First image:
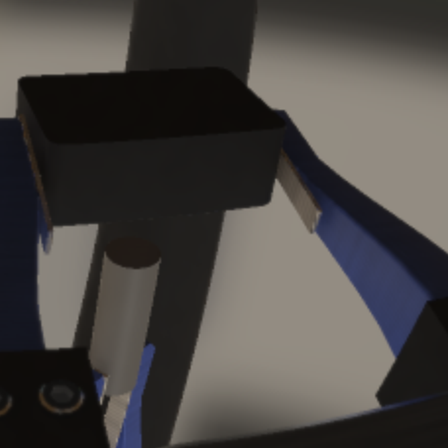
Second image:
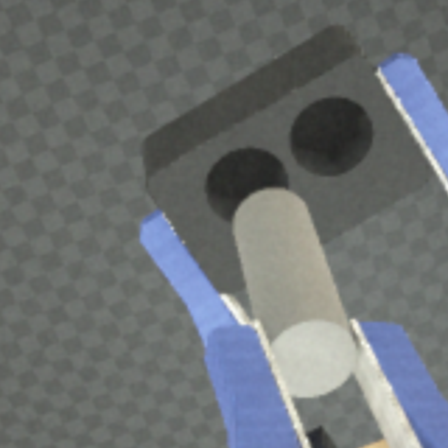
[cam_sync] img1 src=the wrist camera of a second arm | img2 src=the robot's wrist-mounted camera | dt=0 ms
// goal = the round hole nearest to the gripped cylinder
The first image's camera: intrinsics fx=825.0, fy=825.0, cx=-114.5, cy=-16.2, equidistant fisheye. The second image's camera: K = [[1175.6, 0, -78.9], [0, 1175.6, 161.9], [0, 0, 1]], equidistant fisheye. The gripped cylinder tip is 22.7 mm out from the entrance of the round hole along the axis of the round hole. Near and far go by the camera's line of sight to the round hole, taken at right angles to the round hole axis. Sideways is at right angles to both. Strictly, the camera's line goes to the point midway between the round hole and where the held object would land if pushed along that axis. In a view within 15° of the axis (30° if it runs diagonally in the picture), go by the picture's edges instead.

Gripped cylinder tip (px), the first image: [133, 252]
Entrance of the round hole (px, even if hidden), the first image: [167, 166]
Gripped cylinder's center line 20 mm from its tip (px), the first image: [121, 324]
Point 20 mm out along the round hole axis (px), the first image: [154, 250]
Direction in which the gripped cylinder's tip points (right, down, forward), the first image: [-0.01, -0.96, -0.28]
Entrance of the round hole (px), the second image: [247, 186]
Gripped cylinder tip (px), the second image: [271, 223]
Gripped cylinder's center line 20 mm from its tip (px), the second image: [291, 290]
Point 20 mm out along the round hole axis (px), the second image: [263, 242]
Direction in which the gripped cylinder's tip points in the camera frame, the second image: [0.12, -0.43, 0.90]
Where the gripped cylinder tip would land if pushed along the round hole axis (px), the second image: [251, 161]
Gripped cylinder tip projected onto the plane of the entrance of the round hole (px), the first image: [146, 158]

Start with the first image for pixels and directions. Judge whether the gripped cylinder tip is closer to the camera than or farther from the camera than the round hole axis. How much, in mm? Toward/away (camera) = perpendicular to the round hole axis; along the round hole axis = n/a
2.3 mm farther
